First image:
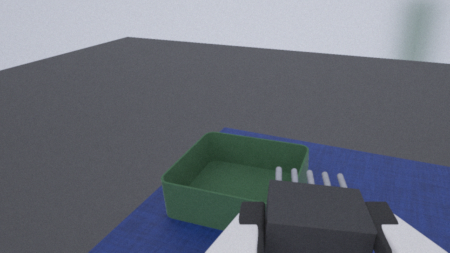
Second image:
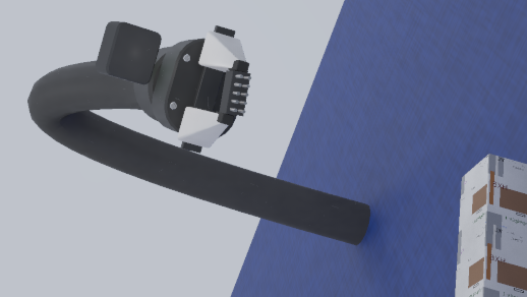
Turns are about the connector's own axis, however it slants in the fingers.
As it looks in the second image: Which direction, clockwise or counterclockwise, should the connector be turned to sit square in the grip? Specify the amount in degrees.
Clockwise, 6.6 degrees

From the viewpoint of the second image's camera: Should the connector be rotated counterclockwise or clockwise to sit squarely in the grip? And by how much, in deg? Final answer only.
Clockwise, 6.6 degrees

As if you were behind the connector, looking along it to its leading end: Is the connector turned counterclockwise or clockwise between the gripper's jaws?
Clockwise
